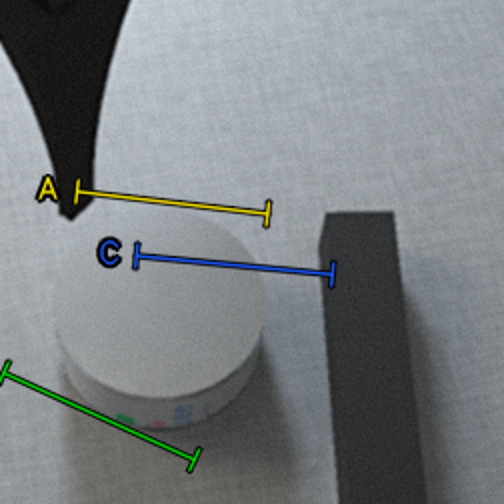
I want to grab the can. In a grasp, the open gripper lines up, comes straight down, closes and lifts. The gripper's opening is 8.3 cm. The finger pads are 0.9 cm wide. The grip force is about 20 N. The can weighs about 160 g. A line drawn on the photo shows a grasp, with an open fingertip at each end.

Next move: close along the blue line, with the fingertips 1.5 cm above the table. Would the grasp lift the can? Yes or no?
No
